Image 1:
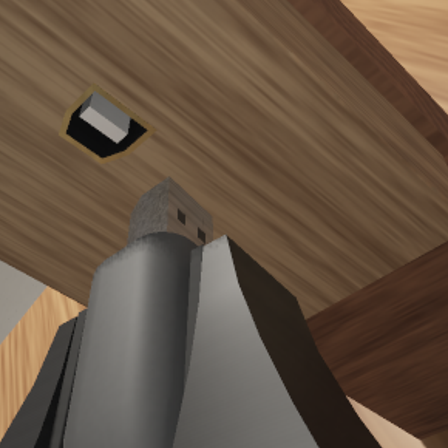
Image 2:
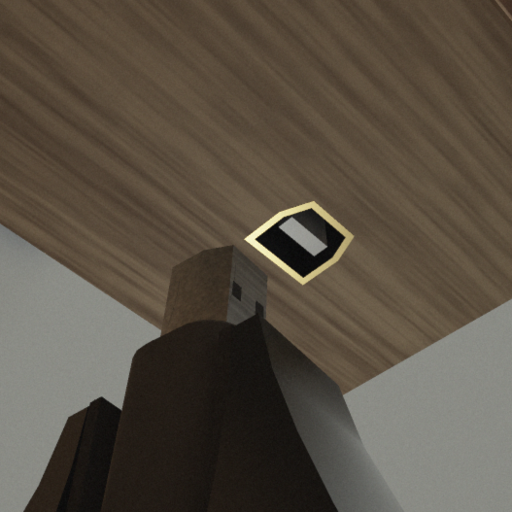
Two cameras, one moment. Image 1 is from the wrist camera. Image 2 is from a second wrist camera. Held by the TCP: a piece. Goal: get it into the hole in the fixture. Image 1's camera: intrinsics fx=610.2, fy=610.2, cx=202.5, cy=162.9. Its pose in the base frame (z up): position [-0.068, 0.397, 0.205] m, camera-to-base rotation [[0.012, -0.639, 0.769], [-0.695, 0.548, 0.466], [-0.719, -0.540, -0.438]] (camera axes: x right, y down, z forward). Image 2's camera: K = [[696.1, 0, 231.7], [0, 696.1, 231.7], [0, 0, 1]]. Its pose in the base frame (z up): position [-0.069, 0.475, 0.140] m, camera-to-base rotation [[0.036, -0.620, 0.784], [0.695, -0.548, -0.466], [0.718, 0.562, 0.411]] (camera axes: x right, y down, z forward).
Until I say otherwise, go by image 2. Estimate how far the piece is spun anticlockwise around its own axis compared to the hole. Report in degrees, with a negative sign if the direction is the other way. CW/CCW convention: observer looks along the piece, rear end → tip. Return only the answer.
-7
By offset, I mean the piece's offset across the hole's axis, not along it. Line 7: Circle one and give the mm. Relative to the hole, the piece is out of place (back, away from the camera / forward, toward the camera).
Forward, toward the camera, 4.6 mm
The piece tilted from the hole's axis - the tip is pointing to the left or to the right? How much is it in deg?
right, 2 degrees
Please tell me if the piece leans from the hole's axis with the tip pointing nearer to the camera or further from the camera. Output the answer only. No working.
nearer
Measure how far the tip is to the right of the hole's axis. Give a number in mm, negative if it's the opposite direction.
-9.0
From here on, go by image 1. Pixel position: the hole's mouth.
(102,128)
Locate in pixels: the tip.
(168,210)
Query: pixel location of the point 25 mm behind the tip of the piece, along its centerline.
(160,389)
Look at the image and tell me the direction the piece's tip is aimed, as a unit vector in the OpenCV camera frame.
[-0.02, -0.57, 0.82]
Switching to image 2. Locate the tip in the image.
(223,273)
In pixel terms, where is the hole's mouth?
(303,241)
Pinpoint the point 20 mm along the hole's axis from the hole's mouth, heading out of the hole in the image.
(312,369)
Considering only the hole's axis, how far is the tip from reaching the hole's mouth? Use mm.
10.9 mm
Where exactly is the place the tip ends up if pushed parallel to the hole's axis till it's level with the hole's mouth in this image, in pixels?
(228,211)
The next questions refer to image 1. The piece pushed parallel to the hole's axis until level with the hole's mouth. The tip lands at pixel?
(173,154)
